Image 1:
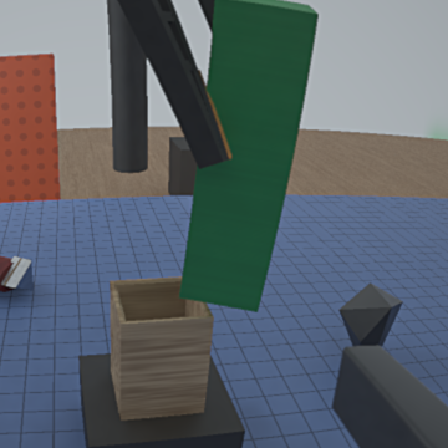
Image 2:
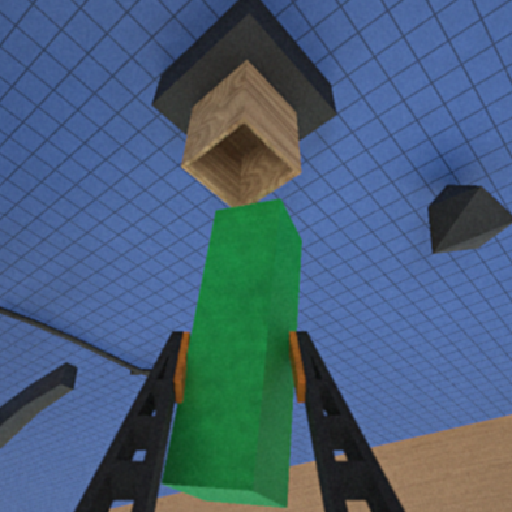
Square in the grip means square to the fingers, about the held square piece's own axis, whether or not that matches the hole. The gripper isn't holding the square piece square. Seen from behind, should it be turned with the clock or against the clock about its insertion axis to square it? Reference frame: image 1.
It should be turned with the clock.
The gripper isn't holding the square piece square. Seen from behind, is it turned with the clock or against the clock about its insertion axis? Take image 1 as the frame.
It's turned against the clock.
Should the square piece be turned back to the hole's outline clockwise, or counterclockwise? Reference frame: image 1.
counterclockwise
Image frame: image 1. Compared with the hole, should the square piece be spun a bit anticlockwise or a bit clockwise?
anticlockwise
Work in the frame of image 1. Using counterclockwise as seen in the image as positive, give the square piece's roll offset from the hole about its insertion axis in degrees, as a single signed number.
-20
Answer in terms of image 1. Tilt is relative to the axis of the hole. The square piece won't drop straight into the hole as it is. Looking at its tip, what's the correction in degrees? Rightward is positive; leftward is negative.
+5°
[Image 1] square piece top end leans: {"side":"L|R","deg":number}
{"side":"R","deg":5}
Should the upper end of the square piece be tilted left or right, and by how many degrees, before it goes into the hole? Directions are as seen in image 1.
Left, 5 degrees
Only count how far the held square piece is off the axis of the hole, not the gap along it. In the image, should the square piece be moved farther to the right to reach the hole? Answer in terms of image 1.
No
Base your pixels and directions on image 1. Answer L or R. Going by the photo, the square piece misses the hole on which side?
R
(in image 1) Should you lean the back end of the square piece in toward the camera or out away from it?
away
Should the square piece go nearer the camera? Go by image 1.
No
